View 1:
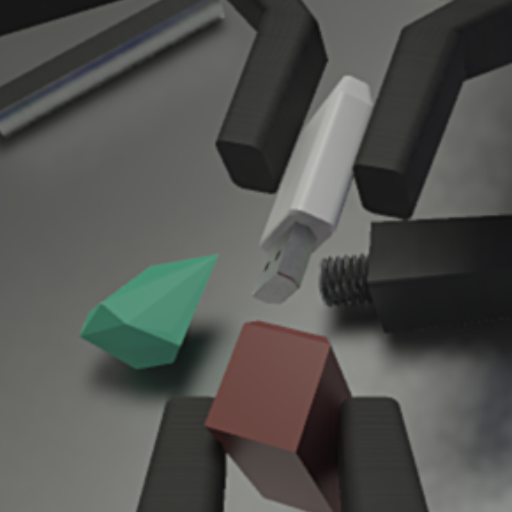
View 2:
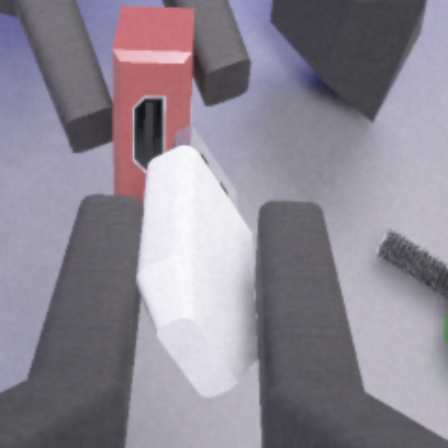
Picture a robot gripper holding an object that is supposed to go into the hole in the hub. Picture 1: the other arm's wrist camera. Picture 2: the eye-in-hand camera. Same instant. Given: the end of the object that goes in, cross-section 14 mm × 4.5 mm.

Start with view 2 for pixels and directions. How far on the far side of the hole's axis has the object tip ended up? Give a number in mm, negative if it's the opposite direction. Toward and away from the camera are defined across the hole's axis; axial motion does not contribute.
-2.3

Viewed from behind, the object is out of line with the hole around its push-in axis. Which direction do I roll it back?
Clockwise

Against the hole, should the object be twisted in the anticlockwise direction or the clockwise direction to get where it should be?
clockwise

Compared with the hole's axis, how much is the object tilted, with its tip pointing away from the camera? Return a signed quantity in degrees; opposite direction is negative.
1
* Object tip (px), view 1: (276, 291)
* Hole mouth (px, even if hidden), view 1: (312, 367)
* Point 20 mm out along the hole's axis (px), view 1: (351, 250)
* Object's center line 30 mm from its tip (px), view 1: (333, 133)
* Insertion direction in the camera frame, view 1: [-0.33, 0.80, -0.51]
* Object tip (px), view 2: (201, 163)
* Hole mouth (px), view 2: (148, 134)
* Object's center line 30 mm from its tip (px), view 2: (198, 308)
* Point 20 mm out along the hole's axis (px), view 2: (139, 216)
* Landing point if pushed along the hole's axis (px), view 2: (202, 126)
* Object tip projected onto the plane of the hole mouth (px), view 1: (255, 348)
